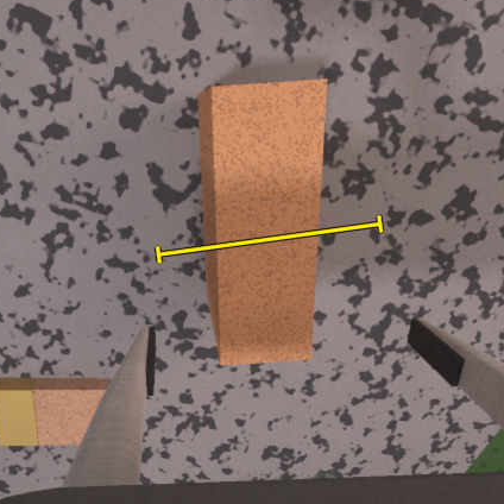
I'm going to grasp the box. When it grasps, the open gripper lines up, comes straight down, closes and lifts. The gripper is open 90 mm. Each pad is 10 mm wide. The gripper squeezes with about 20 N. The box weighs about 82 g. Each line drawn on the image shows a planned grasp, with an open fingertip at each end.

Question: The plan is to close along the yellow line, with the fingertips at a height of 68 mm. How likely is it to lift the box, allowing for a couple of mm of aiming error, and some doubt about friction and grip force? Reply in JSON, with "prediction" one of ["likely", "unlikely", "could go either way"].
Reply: {"prediction": "likely"}
